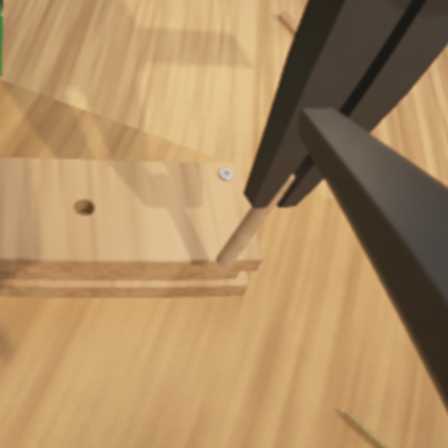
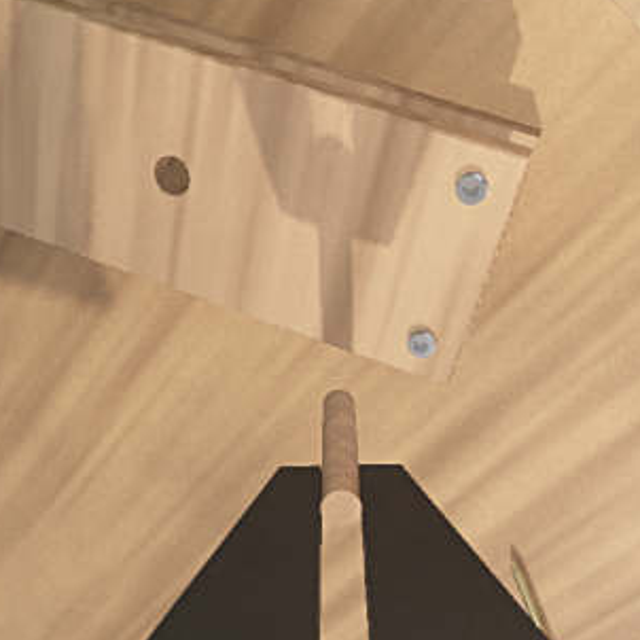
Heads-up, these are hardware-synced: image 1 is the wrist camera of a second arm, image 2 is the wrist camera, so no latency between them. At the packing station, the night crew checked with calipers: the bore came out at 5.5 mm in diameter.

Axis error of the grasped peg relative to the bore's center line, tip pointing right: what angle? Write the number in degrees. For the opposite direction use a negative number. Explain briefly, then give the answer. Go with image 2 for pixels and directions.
Tip at (338, 404)
30 mm back along its center line: (341, 508)
If it were straight, that would be at (262, 522)
The difference has a component of 76.3 px right
At about 8.51 px/mm, that's 76.3 / 8.51 = 9.0 mm
Its back end leans asin(9.0 / 30) = 17° that way, so its tip points left
Final answer: -17
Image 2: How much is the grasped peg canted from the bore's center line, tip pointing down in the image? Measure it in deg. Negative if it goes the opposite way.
5
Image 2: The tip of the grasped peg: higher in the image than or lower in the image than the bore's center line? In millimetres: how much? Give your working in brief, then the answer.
Tip at (338, 404), bore at (170, 176)
Gap along the axis ≈ 6.9 mm
Pushed straight in, it lands at (352, 383)
Its miss has a component of 189.1 px down in the image
Scale that way ≈ 6.54 px/mm
Offset = 189.1 / 6.54 = 28.9 mm
Final answer: 28.9 mm lower
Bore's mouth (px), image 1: (83, 206)
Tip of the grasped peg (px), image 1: (223, 261)
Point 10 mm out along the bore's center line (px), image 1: (87, 183)
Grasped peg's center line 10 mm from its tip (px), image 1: (243, 234)
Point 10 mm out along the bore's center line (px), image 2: (135, 193)
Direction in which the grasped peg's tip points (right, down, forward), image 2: [-0.01, -0.42, 0.91]
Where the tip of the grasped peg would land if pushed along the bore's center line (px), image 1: (216, 275)
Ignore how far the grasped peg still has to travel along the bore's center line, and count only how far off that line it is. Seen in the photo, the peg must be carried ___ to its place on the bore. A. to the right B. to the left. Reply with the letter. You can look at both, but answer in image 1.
B
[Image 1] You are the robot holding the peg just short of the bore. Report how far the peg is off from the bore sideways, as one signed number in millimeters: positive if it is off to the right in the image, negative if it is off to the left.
+38.5 mm
